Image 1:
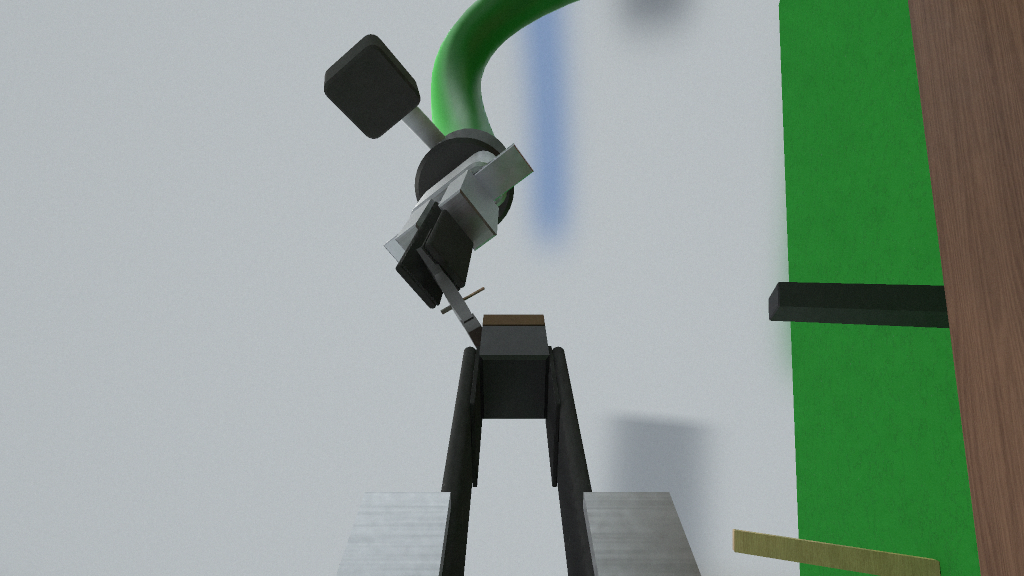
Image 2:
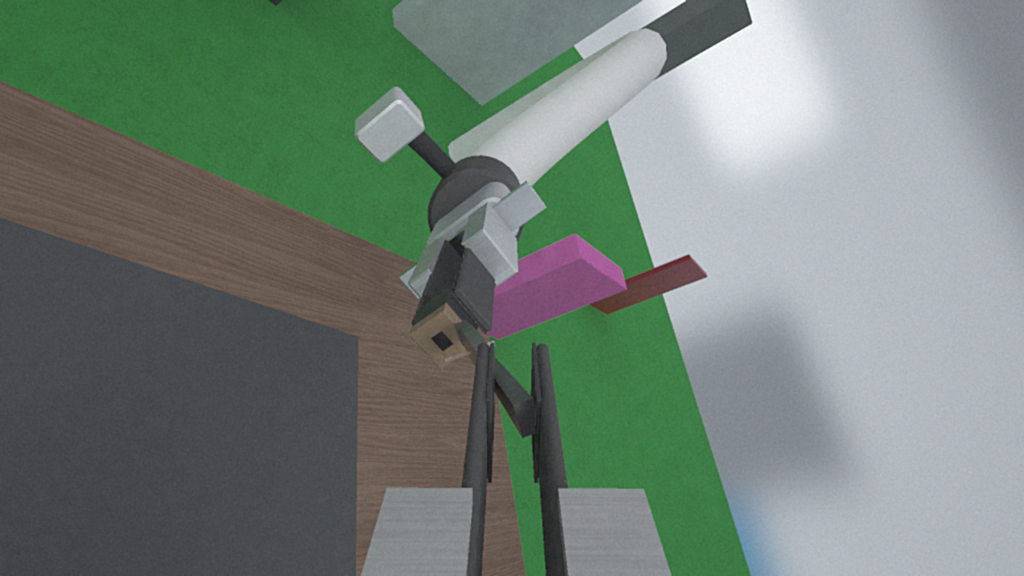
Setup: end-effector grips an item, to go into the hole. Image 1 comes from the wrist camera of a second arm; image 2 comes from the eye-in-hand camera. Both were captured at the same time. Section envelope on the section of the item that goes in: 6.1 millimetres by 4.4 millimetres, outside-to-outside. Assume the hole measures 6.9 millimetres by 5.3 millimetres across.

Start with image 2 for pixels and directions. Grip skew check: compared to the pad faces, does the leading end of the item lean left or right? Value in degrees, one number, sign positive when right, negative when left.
-15

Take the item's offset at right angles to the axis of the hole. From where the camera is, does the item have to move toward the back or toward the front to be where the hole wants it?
back

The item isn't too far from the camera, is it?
No, it isn't.

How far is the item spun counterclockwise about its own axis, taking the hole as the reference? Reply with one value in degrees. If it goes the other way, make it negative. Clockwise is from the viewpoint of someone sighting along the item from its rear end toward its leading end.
-24

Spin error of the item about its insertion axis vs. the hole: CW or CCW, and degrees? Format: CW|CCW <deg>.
CW 24

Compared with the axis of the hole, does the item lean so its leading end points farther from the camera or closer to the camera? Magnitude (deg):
Farther, 15°

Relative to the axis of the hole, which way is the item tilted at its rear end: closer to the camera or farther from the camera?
Closer

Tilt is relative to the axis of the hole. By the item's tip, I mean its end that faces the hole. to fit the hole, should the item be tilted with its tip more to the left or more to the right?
right

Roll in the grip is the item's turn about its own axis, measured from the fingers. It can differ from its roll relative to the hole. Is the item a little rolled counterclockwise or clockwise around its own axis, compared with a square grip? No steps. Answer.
Counterclockwise
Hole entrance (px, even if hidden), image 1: x=513, y=343
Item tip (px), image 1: x=478, y=336
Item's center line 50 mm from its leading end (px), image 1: x=440, y=277
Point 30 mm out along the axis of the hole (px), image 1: x=512, y=300
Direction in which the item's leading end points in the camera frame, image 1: [0.33, 0.36, -0.87]
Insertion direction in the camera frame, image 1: [0.00, 0.38, -0.93]
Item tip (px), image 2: x=462, y=329
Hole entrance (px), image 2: x=442, y=341
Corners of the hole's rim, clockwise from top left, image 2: x=430, y=338, x=441, y=330, x=453, y=344, x=442, y=351
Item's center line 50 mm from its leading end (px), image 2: x=496, y=375
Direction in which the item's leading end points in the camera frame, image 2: [-0.26, -0.17, 0.95]
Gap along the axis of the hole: 3.0 mm
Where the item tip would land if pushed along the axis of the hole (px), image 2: x=462, y=325
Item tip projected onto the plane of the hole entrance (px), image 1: x=478, y=341

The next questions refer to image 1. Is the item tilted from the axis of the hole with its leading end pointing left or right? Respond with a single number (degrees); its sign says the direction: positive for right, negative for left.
20
